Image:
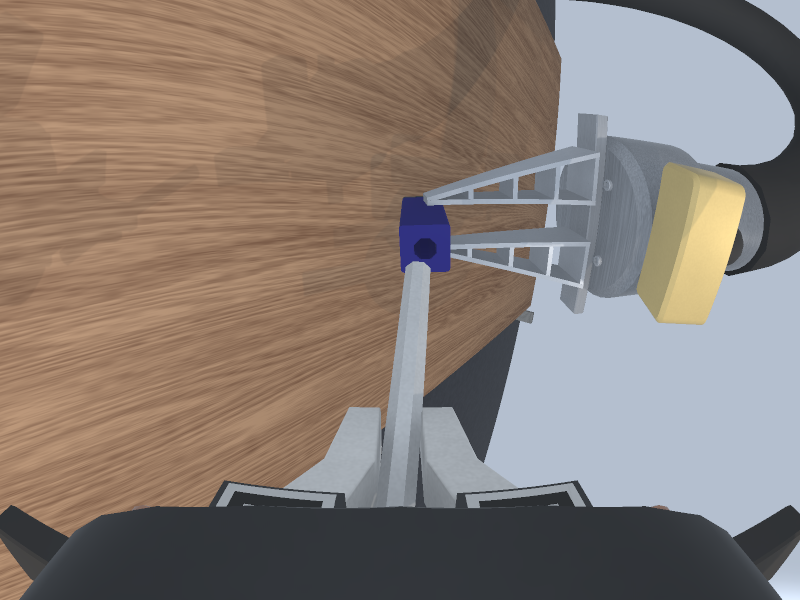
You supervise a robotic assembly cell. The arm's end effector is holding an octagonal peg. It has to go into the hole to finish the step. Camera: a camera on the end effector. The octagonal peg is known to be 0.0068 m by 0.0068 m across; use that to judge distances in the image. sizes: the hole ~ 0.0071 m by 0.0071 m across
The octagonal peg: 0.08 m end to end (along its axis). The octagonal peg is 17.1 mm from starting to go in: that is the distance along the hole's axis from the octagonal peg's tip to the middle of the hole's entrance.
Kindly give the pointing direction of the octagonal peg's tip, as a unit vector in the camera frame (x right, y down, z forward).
[0.09, -0.69, 0.71]
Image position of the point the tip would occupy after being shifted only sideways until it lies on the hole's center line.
[427, 270]
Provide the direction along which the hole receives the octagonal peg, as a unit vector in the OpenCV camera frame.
[0.03, -0.47, 0.88]
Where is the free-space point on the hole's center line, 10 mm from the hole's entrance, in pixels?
[426, 261]
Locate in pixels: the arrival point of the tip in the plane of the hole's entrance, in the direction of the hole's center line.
[417, 249]
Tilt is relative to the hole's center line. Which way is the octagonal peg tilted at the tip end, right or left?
Right
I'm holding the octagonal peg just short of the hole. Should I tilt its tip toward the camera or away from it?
Away from the camera.
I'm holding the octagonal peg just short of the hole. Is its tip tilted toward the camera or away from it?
Toward the camera.
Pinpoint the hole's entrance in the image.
[425, 249]
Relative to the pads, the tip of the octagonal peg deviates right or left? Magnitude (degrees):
Right, 5.2°
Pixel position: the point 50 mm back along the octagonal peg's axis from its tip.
[402, 442]
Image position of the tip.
[417, 271]
